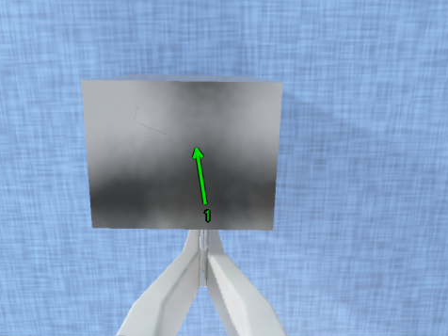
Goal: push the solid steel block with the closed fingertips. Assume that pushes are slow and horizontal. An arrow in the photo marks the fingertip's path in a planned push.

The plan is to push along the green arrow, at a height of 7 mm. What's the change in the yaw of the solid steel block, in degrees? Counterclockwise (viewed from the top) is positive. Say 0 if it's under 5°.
0
